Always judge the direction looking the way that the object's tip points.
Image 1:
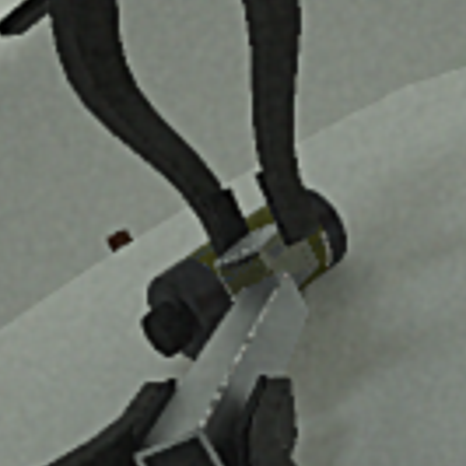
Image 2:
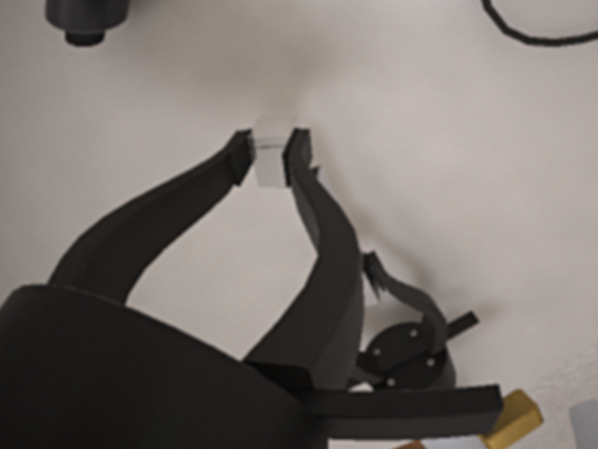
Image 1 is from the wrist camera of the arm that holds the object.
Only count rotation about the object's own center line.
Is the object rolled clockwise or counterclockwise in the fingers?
Counterclockwise

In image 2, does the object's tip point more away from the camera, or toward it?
Toward
